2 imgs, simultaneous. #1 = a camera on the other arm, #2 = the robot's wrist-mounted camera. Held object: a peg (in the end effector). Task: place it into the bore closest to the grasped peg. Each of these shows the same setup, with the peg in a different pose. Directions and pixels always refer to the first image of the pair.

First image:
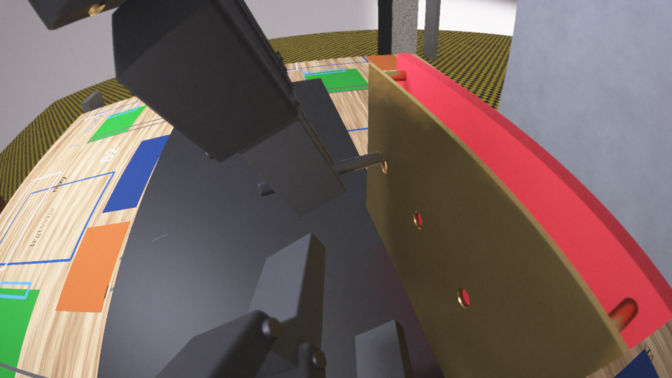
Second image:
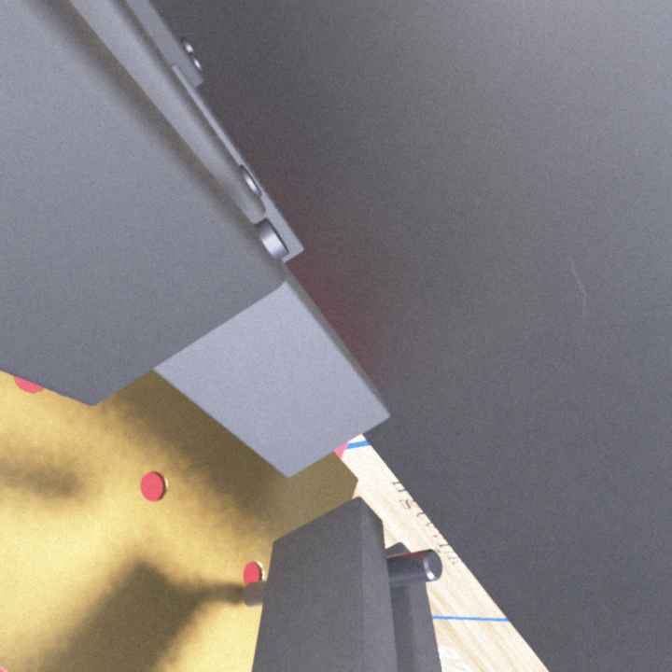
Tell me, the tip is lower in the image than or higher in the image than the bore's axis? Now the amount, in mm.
Higher, 4 mm

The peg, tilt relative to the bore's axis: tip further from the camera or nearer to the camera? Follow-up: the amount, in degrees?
Further, 2°

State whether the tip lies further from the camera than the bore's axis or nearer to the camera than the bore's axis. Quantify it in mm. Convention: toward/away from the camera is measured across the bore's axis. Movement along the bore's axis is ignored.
Nearer, 3 mm

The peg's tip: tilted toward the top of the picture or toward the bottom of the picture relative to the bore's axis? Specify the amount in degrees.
Up, 4°
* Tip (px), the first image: [380, 157]
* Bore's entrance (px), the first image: [384, 165]

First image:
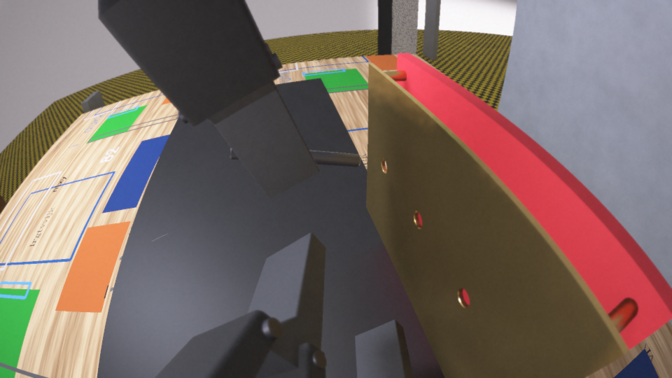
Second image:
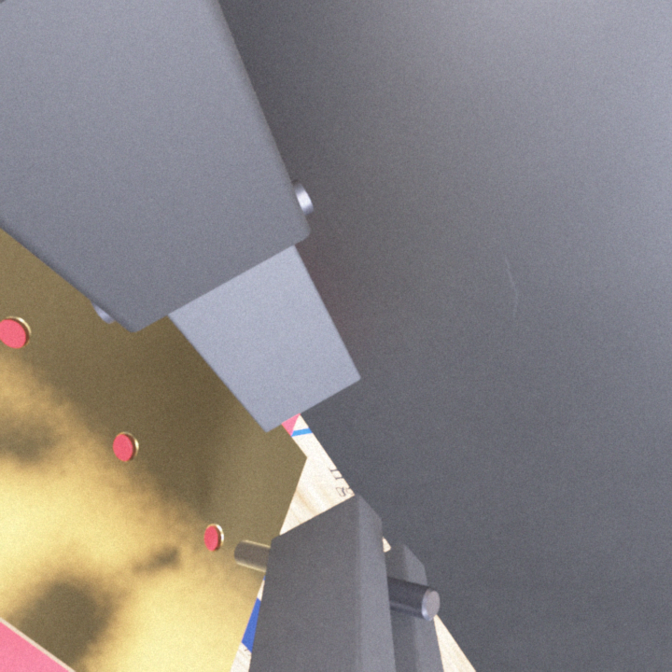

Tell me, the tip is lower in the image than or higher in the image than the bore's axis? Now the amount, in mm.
Higher, 4 mm

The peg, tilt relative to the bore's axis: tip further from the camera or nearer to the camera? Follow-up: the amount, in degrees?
Further, 9°

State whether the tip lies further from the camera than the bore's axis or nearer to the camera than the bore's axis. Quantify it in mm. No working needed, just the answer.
Nearer, 3 mm

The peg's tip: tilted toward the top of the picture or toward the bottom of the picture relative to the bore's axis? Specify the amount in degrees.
Down, 14°
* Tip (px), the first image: [358, 160]
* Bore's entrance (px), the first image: [384, 165]
